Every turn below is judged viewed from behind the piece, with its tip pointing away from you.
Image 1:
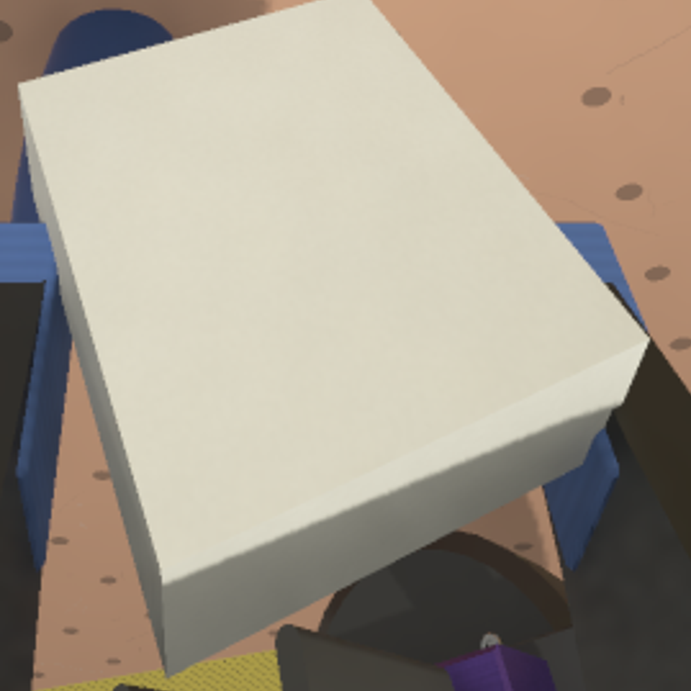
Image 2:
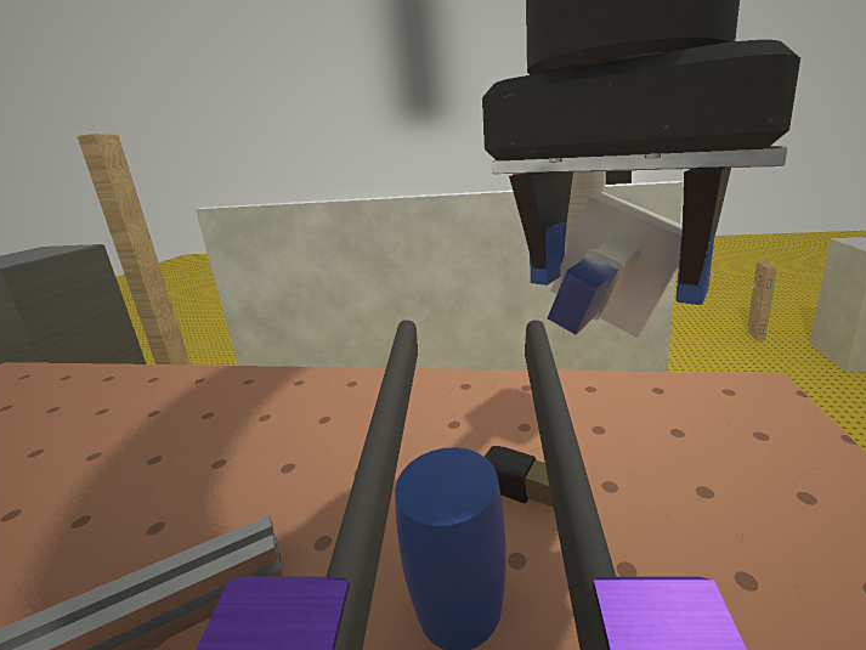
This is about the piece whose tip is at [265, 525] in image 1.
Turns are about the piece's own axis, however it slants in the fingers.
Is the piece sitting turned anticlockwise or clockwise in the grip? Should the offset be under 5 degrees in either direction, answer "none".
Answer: anticlockwise
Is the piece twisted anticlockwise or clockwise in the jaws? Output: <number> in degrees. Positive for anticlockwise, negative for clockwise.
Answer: 22
